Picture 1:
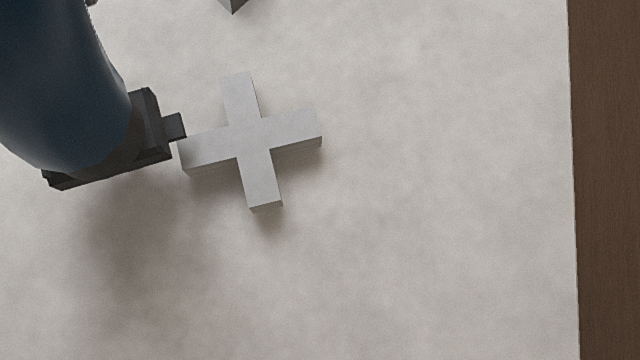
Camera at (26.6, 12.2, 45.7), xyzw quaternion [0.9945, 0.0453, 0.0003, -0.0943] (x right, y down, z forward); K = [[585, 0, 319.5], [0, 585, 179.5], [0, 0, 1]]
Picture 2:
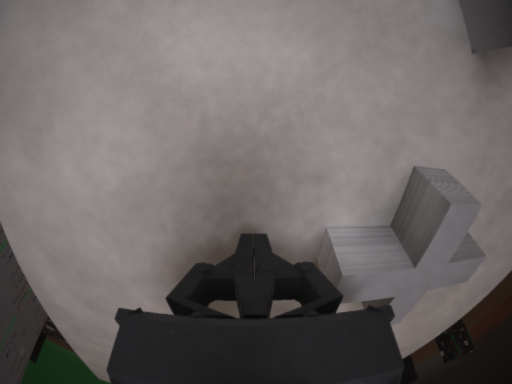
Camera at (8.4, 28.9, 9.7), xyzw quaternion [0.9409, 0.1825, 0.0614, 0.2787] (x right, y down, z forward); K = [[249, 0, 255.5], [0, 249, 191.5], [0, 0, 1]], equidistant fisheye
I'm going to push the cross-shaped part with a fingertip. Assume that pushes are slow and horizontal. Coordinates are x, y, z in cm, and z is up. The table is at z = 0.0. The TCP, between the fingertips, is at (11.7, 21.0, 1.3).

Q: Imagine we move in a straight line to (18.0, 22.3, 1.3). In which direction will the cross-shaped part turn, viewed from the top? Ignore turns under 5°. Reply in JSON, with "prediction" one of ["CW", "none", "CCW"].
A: {"prediction": "none"}

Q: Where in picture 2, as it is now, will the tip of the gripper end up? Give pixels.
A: (369, 255)

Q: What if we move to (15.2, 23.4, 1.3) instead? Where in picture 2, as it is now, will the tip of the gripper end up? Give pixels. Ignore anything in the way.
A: (342, 228)
